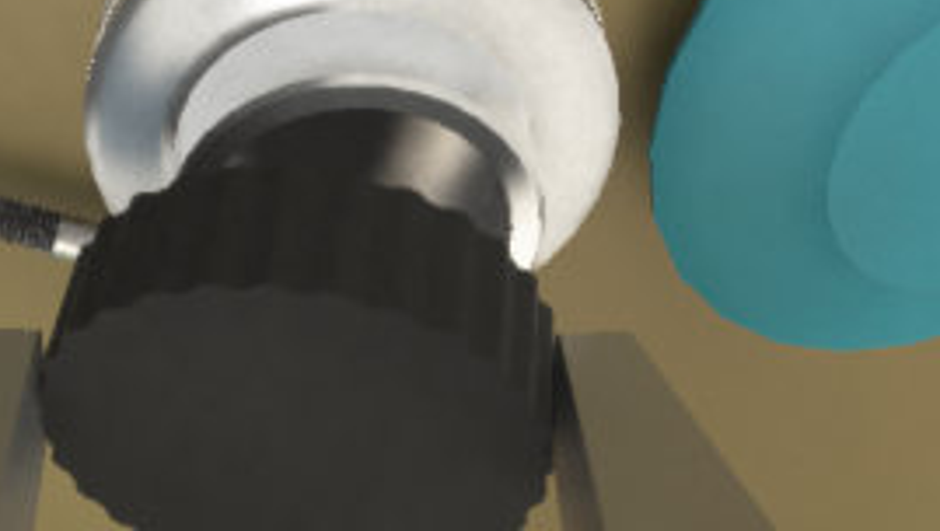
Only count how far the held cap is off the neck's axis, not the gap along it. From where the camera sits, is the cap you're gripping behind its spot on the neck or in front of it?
Behind
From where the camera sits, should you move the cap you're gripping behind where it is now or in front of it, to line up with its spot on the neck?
In front
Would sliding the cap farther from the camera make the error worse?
Yes
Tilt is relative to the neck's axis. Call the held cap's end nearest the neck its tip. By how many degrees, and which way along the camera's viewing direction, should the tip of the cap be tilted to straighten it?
8° away from the camera
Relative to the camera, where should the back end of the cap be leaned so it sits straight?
Toward the camera
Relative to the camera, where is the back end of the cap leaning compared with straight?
Away from the camera
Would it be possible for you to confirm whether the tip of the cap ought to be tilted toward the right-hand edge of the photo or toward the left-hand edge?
It ought to be tilted toward the left-hand edge.
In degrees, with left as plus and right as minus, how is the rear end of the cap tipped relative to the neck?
+8°
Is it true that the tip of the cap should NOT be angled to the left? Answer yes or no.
no
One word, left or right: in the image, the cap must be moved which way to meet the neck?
right
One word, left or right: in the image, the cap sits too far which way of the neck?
left
